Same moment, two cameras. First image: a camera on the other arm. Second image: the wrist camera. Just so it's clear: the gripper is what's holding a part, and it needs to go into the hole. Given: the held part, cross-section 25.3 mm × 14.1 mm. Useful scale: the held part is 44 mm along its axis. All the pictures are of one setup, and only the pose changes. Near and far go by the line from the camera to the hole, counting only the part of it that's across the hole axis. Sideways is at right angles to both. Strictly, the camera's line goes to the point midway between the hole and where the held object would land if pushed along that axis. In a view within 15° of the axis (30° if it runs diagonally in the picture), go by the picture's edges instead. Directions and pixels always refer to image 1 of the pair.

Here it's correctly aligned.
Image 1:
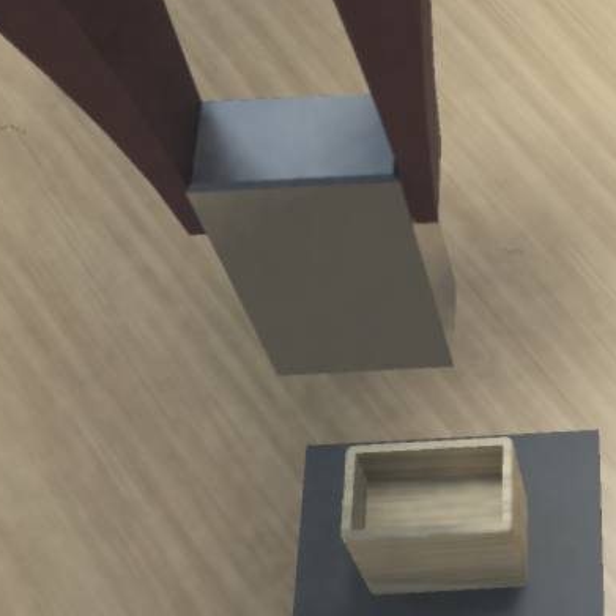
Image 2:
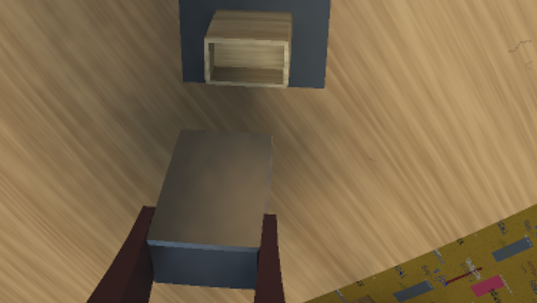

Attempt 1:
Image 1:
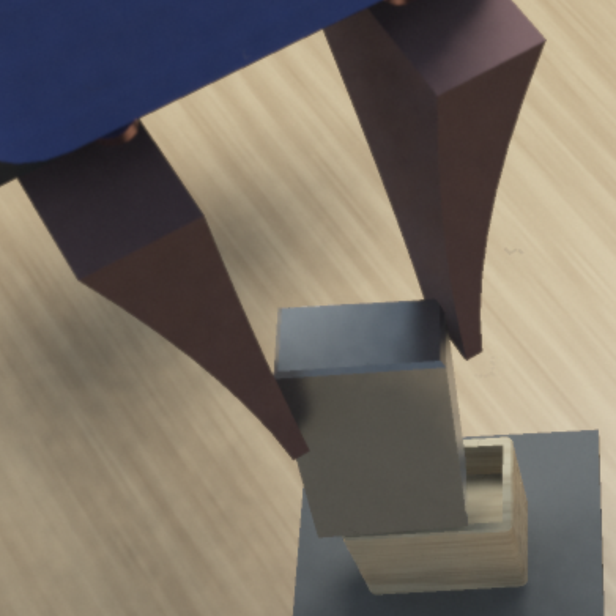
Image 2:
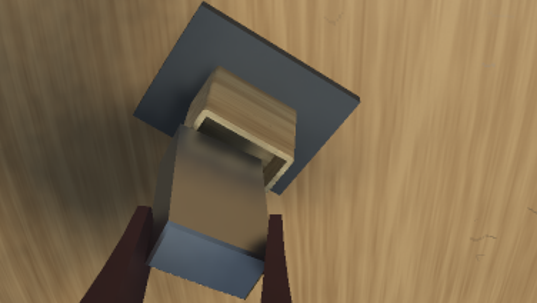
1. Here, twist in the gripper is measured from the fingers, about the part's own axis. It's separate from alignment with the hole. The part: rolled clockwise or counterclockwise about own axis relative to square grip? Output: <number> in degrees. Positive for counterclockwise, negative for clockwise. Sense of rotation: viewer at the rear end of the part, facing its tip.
-28
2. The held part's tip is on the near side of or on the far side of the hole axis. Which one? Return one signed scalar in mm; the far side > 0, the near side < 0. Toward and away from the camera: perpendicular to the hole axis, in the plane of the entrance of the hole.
-1.1
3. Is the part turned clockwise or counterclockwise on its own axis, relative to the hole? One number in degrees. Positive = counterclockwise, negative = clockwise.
4
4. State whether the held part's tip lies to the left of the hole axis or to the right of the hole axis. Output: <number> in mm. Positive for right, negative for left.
-6.3
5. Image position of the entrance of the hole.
(427, 486)
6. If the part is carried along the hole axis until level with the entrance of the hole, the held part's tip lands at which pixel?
(396, 505)

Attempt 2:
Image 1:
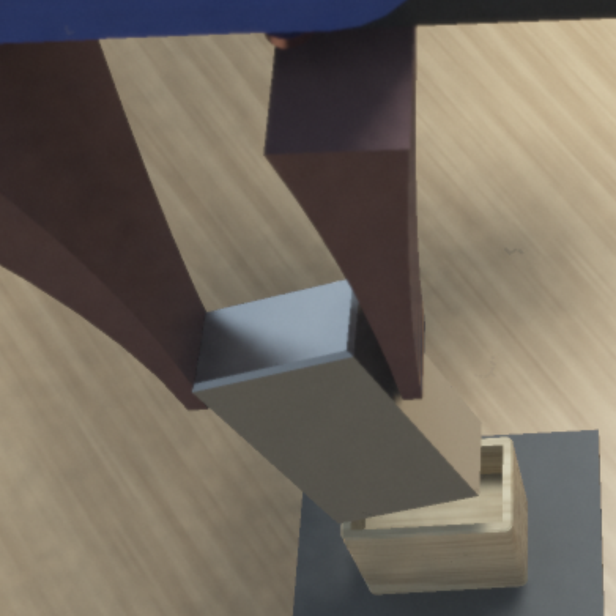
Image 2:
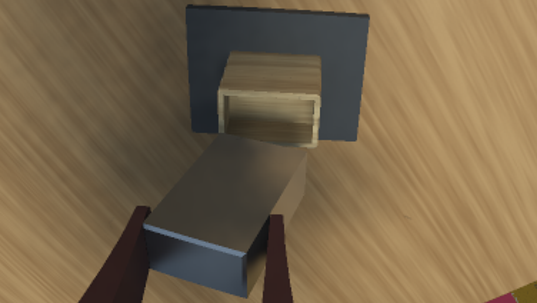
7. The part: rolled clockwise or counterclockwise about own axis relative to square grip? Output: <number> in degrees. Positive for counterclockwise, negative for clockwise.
-1
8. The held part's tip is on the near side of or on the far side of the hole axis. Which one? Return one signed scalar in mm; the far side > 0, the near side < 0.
-4.4
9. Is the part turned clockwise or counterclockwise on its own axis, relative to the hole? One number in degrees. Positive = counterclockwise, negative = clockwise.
0
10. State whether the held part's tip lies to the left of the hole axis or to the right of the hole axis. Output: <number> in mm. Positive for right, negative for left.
-1.7
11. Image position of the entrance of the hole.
(427, 486)
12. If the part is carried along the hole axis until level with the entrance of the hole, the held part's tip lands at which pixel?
(426, 511)

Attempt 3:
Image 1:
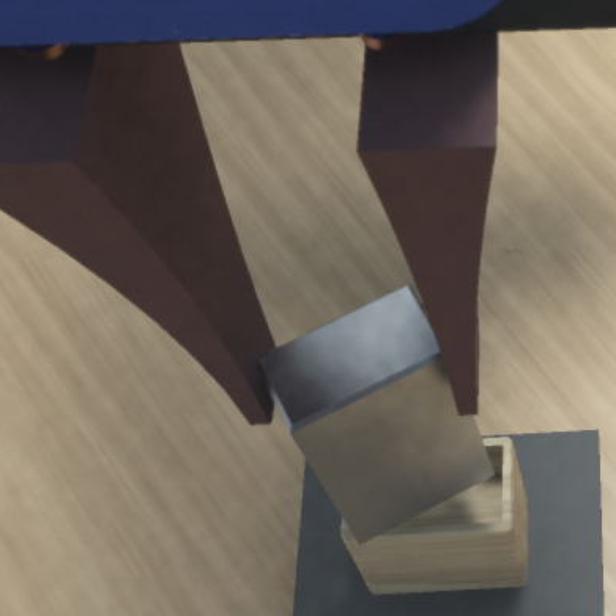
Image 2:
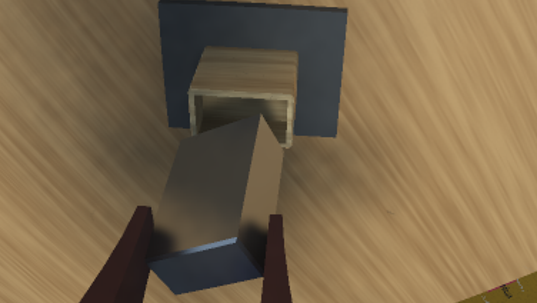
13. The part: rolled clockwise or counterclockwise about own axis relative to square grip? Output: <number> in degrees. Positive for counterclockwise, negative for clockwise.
27
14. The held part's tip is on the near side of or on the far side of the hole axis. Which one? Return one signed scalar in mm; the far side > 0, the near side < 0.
-1.8
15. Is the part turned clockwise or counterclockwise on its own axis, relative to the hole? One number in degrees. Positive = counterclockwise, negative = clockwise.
27
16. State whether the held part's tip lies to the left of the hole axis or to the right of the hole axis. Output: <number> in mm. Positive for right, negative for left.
-2.1
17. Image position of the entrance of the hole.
(427, 486)
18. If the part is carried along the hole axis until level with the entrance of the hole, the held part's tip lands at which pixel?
(419, 499)
